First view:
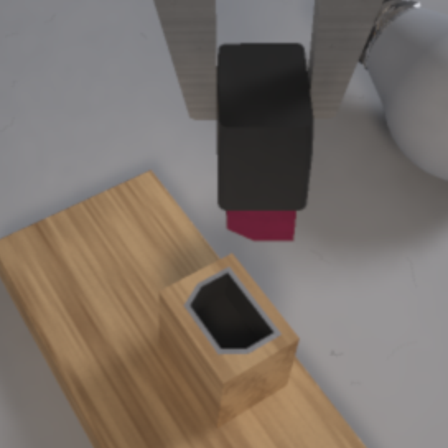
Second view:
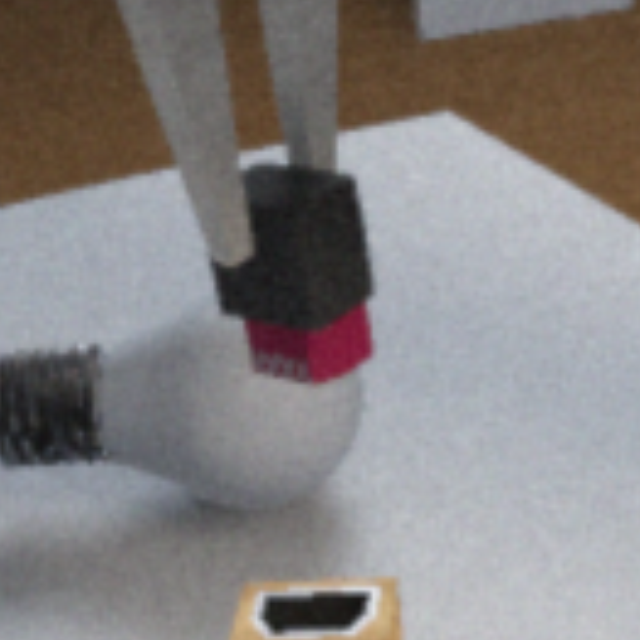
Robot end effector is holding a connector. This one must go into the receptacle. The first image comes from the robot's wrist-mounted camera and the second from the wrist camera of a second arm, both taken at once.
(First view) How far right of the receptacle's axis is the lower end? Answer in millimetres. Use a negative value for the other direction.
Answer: 2.6
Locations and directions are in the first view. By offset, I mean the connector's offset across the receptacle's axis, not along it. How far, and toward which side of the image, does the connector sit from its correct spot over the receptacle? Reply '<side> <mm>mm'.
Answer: right 2.6mm
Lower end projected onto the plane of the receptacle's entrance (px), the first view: (238, 327)
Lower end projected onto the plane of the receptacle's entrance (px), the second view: (337, 611)
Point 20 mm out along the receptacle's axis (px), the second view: (299, 501)
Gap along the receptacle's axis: 43.0 mm
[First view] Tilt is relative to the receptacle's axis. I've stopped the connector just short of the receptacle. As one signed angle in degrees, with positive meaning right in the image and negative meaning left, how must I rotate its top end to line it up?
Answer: 4°
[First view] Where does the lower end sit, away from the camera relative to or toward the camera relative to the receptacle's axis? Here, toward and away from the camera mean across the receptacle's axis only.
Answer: Toward
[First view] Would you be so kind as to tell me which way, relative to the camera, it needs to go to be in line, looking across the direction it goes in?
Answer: Away from the camera
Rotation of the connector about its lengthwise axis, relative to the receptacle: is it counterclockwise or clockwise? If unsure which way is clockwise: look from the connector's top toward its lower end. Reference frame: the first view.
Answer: Clockwise
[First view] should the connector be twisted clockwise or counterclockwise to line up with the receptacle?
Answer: counterclockwise
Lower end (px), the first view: (257, 202)
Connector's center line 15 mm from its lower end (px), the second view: (291, 270)
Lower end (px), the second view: (307, 363)
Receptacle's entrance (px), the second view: (314, 612)
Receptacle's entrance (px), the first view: (228, 314)
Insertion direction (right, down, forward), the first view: [-0.02, 0.69, 0.73]
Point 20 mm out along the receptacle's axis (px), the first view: (235, 262)
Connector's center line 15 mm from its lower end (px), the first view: (260, 143)
